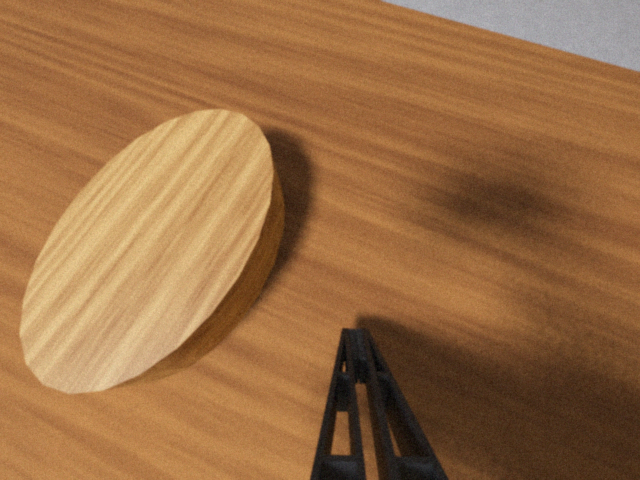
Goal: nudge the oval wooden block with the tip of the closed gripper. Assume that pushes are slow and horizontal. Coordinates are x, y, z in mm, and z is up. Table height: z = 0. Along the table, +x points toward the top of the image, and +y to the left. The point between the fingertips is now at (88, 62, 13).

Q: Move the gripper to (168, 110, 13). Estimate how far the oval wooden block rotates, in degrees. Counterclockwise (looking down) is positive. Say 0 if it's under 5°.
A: 31

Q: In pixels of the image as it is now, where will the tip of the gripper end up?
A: (247, 160)

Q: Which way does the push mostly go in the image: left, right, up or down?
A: up
